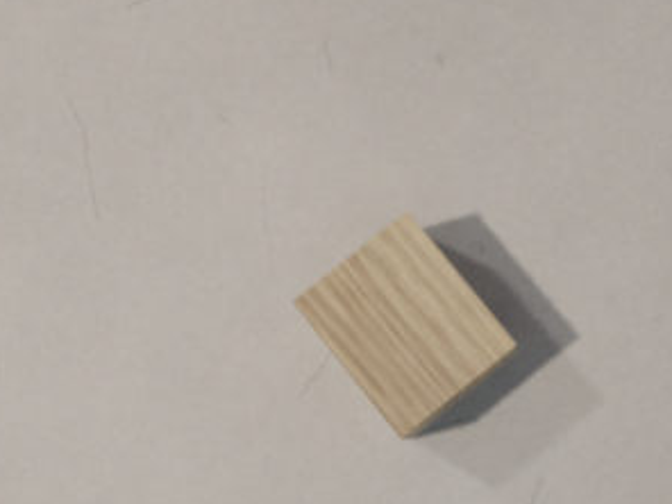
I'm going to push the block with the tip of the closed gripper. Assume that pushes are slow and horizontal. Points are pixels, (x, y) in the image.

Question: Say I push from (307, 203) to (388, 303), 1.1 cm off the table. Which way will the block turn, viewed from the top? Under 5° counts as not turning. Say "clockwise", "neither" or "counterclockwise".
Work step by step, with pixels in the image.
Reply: In the image, it goes mostly down.
The center of mass is at (408, 328).
The push's line passes through the center of mass.
Pushing down, through the center of mass, slides it with almost no turn.
Answer: neither
